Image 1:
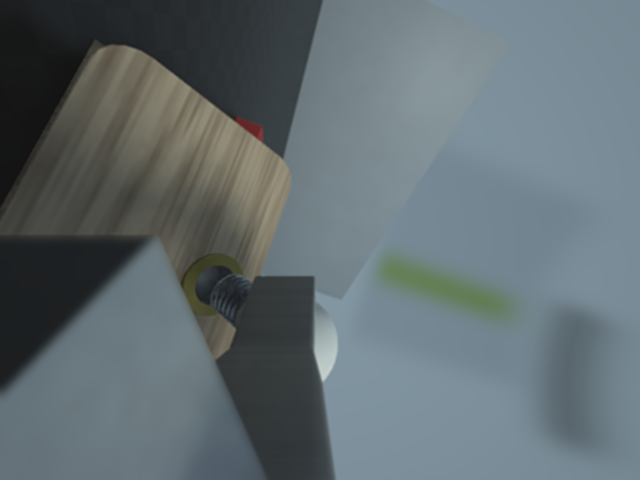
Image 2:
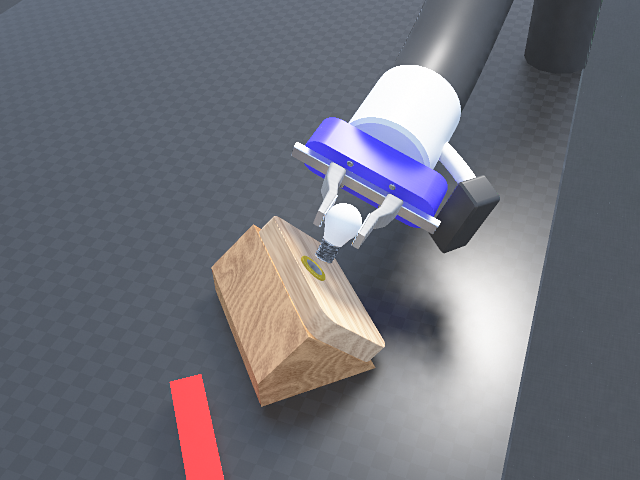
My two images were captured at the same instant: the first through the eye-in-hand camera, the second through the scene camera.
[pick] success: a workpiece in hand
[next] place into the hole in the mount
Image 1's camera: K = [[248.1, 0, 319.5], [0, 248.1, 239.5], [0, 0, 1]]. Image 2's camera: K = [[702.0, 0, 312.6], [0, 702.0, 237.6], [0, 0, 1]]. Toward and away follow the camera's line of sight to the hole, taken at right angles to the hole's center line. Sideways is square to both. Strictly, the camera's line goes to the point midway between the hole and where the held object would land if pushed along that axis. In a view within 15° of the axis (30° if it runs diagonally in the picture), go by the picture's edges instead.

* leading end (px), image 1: (228, 291)
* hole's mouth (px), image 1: (216, 285)
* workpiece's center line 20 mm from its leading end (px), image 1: (267, 323)
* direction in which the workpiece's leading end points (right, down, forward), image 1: [-0.77, -0.36, 0.52]
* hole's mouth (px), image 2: (314, 267)
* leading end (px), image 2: (323, 258)
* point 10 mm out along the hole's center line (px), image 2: (324, 257)
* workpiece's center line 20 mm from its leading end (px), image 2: (336, 234)
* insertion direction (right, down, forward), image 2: [-0.69, 0.68, 0.25]
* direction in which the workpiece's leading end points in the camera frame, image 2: [-0.46, 0.85, 0.25]
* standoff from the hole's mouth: 8.8 mm
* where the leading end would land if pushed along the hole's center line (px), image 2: (314, 267)
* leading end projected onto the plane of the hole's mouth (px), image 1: (216, 285)
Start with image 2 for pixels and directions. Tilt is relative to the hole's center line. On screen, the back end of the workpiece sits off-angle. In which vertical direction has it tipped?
Up
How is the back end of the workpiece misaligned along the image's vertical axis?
Tilted up
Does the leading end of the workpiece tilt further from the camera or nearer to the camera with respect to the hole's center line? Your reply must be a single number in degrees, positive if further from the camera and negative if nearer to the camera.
1
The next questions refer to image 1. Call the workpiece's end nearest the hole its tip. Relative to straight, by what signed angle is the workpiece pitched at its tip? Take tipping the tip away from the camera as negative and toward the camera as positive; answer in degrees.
+15°
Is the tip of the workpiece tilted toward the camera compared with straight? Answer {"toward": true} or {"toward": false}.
{"toward": true}
